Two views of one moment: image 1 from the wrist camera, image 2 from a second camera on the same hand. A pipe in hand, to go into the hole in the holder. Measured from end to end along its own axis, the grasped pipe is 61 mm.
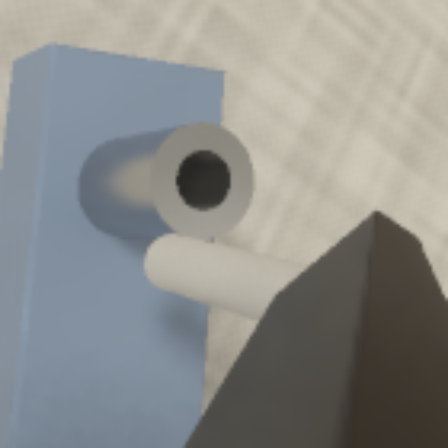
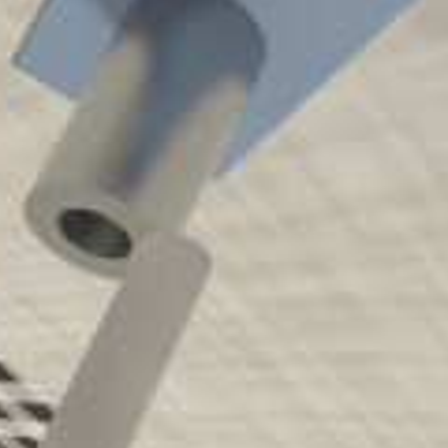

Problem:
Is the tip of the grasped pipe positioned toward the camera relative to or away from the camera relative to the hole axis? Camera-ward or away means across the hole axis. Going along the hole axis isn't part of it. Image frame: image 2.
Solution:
toward
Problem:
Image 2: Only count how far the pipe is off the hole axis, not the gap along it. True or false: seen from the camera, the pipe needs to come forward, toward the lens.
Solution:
False
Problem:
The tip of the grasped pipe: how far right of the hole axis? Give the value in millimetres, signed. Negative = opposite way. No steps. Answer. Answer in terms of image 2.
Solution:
8.4
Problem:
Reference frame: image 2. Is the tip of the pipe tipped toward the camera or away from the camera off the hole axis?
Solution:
away
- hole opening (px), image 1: [204, 180]
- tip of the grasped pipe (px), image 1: [169, 261]
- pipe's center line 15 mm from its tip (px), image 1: [224, 277]
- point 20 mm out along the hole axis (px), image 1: [276, 174]
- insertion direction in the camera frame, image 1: [-0.59, 0.14, 0.80]
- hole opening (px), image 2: [94, 234]
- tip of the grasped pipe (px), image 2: [176, 257]
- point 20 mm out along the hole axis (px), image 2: [14, 389]
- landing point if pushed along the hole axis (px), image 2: [193, 222]
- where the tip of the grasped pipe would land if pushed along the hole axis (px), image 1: [156, 260]
